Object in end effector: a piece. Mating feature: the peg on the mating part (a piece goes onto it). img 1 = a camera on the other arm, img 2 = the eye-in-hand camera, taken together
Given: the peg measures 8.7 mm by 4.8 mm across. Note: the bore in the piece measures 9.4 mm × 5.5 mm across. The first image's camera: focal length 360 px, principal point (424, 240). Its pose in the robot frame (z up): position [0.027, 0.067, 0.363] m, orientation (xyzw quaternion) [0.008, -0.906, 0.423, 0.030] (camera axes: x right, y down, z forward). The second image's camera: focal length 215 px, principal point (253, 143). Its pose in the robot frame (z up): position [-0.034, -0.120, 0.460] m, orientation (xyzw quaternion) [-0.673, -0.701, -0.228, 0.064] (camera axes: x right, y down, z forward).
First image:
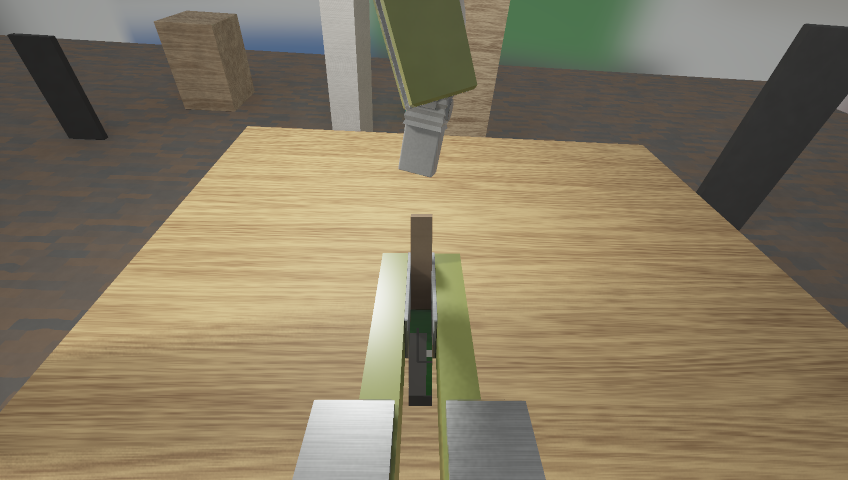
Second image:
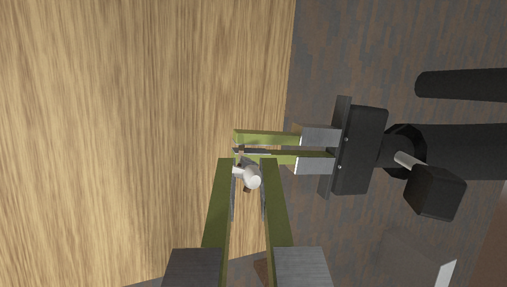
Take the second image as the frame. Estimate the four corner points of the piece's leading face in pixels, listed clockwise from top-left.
(240, 155), (250, 158), (245, 172), (235, 169)
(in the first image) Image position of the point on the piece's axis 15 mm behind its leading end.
(424, 130)
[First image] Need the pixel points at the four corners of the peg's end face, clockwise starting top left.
(411, 214), (432, 214), (432, 217), (410, 217)
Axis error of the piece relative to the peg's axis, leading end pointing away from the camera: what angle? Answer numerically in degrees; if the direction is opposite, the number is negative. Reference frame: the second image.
10.1
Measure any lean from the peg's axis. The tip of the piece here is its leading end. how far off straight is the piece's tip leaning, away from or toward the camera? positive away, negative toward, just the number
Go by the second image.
+10.1°
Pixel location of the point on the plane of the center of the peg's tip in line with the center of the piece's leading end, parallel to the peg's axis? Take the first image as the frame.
(417, 217)
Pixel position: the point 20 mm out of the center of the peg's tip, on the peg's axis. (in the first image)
(422, 164)
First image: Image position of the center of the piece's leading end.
(417, 171)
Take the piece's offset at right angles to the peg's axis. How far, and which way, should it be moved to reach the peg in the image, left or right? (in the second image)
2.5 mm left
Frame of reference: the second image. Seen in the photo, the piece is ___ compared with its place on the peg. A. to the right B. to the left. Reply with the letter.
A
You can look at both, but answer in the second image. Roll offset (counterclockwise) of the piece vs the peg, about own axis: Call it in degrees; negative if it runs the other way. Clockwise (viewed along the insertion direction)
-12.8
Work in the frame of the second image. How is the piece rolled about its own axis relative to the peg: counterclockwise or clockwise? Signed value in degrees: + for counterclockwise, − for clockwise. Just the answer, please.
-12.8
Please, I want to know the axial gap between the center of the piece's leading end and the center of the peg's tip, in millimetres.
17.9
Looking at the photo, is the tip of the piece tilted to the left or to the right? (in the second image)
To the left.
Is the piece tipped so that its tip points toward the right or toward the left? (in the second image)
Its tip points toward the left.
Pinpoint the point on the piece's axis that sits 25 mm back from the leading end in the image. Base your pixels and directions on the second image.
(247, 170)
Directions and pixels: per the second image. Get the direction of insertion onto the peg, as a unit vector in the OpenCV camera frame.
[-0.02, -0.26, 0.96]
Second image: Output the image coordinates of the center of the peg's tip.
(240, 155)
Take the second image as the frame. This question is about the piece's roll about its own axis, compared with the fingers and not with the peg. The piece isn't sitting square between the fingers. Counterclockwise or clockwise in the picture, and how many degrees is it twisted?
Clockwise, 18.4°
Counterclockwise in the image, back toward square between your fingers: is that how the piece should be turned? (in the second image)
Yes
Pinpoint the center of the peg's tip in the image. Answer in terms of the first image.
(421, 215)
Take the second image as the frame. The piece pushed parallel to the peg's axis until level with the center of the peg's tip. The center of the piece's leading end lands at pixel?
(243, 157)
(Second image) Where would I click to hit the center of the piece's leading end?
(243, 163)
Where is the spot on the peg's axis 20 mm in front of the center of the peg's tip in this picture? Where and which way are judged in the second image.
(240, 162)
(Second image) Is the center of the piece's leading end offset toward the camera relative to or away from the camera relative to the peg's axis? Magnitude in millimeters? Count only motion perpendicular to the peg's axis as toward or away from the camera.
1.8 mm away
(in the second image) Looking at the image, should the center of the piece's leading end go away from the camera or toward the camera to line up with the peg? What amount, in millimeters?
1.8 mm toward
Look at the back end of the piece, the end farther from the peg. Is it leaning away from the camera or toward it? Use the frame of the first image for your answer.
Toward it
